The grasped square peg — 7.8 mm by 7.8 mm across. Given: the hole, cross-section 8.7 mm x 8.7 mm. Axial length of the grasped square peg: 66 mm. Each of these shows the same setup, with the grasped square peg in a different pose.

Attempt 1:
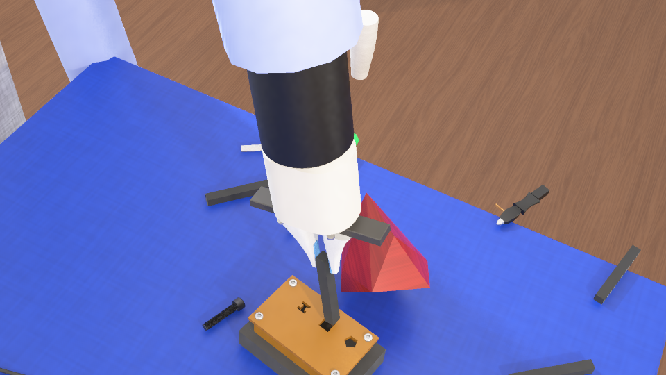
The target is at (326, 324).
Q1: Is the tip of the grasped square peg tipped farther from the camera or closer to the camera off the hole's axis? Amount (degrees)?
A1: closer, 6°
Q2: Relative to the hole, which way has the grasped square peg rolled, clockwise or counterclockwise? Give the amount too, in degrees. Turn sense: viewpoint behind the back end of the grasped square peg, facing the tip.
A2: counterclockwise, 1°
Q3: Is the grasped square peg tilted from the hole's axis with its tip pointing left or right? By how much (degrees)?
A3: right, 9°
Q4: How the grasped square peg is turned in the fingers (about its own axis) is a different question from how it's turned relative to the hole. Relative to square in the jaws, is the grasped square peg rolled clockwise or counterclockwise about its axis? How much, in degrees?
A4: clockwise, 10°
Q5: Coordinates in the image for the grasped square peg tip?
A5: (332, 319)
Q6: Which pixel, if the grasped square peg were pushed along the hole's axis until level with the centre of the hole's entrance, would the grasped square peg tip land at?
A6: (332, 322)
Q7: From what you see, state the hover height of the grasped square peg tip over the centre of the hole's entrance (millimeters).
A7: 3.9 mm

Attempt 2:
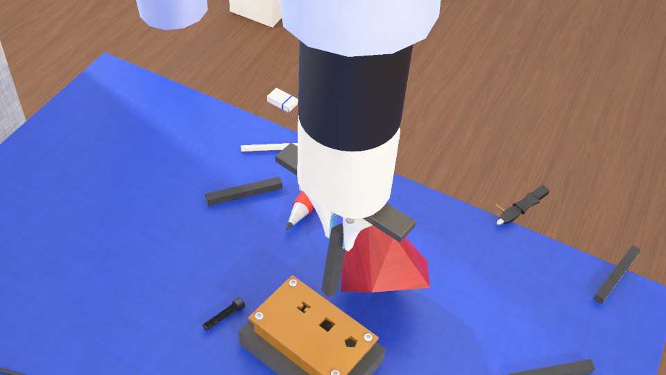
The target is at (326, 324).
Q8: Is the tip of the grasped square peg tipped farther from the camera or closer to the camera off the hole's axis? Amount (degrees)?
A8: closer, 2°
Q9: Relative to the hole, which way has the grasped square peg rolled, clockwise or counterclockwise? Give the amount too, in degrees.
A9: clockwise, 15°
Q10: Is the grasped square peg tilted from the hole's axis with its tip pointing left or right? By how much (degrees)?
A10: left, 2°
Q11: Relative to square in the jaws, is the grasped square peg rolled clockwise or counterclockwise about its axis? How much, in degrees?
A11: clockwise, 15°
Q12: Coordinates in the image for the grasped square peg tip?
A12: (329, 291)
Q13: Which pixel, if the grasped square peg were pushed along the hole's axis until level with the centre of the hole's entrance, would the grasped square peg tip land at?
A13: (325, 322)
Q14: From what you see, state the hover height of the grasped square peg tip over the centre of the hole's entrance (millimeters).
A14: 40.1 mm

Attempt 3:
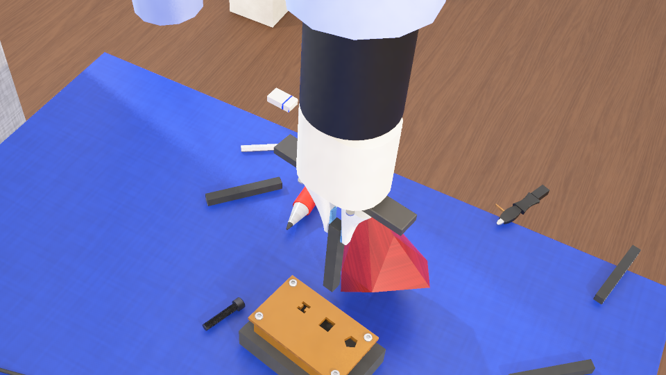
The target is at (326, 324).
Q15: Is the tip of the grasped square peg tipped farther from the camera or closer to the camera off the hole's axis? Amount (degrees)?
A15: 0°
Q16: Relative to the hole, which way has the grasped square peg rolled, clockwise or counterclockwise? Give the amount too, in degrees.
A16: 0°
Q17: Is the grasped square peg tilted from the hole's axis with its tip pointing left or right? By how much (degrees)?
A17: 0°
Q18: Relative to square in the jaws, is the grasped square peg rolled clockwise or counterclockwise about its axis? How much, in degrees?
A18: 0°
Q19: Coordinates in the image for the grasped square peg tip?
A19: (331, 285)
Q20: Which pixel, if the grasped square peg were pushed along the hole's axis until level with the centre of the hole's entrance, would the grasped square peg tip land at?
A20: (326, 324)
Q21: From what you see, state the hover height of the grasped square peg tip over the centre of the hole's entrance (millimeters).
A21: 49.2 mm

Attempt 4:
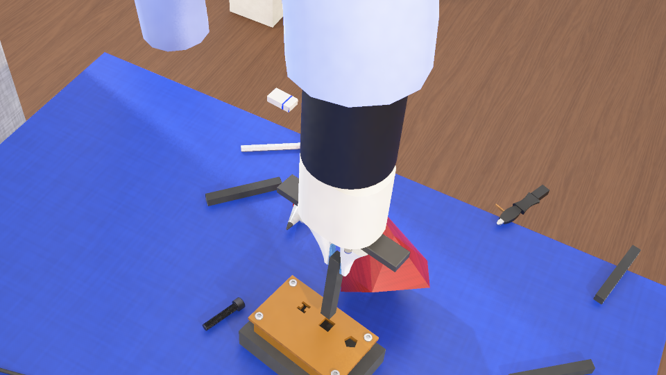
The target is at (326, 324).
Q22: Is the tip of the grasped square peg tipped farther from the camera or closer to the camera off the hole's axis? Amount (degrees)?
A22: closer, 2°
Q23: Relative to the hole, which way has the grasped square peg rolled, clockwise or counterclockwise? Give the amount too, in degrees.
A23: 0°
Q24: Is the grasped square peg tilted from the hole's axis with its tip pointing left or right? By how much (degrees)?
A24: left, 2°
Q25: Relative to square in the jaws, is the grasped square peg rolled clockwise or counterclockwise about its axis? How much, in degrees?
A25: 0°
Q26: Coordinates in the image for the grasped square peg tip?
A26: (328, 313)
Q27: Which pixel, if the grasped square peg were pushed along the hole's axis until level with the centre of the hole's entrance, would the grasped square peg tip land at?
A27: (327, 320)
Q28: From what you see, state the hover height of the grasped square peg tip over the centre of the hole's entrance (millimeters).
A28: 9.2 mm

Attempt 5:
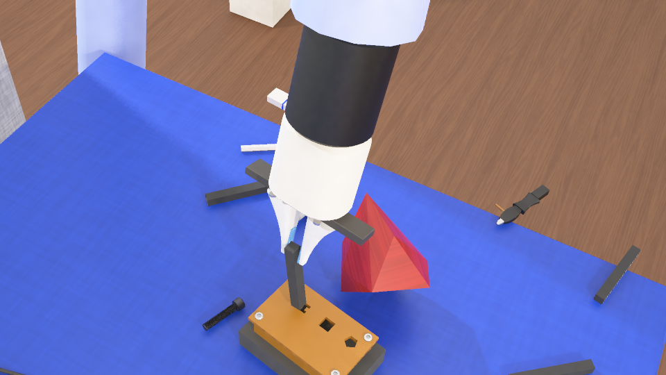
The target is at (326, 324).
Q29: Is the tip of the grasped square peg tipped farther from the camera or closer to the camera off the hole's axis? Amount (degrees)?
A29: closer, 2°
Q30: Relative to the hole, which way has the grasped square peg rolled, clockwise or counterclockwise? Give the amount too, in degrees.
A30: counterclockwise, 3°
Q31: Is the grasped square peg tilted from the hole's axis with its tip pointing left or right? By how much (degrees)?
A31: right, 6°
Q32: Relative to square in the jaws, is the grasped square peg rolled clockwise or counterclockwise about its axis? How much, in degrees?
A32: 0°
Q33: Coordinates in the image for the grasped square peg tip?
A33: (298, 304)
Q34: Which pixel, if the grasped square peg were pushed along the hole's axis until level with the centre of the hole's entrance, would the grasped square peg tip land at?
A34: (298, 307)
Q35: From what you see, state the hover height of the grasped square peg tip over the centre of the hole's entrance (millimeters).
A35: 4.5 mm

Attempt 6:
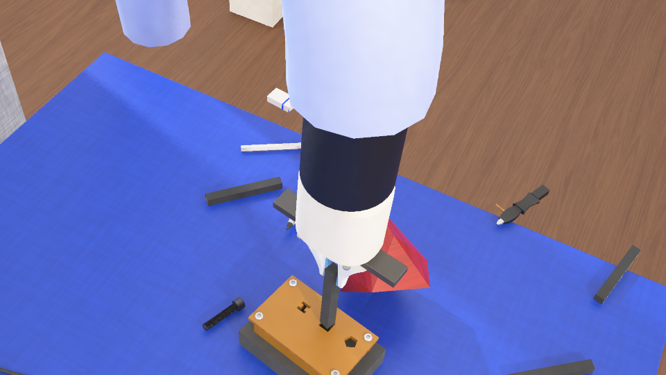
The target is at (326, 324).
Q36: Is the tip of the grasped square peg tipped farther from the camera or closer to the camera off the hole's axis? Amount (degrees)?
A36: 0°
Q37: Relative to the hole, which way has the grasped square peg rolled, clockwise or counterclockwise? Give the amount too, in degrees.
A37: clockwise, 8°
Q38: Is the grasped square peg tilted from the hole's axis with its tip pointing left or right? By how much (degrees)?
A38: 0°
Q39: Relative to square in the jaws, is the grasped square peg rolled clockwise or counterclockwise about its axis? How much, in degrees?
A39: clockwise, 10°
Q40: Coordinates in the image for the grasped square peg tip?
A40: (327, 322)
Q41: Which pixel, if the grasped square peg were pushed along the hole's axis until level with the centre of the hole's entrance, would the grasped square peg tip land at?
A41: (327, 324)
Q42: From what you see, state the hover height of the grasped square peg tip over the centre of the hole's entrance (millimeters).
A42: 2.2 mm

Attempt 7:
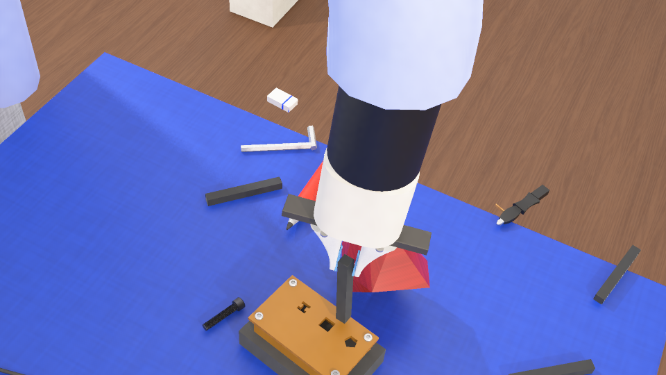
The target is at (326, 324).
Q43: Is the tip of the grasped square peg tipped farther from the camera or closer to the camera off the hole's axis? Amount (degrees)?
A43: closer, 2°
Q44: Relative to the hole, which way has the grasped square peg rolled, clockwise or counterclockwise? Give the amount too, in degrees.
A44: counterclockwise, 3°
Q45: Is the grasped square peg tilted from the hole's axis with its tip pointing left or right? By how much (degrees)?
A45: right, 3°
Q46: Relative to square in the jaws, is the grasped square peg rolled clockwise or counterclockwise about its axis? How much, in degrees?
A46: clockwise, 23°
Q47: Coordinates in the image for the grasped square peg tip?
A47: (343, 317)
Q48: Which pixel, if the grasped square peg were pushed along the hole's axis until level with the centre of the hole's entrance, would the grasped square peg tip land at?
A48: (342, 321)
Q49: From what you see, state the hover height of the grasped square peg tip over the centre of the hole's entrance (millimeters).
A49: 4.9 mm

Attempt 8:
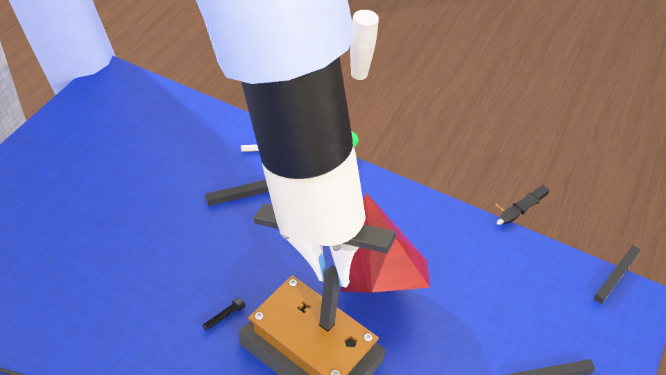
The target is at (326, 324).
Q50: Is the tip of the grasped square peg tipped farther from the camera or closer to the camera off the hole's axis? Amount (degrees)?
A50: 0°
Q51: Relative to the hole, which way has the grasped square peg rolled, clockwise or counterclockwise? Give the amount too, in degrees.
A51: 0°
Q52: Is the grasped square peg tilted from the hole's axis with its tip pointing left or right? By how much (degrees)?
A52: 0°
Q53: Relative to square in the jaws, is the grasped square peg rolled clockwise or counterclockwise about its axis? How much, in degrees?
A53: clockwise, 15°
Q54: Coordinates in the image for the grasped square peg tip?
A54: (327, 324)
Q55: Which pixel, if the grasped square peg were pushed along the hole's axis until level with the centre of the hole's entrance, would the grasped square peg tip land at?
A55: (327, 324)
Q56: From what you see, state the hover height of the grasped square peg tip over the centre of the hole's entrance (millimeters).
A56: 0.2 mm
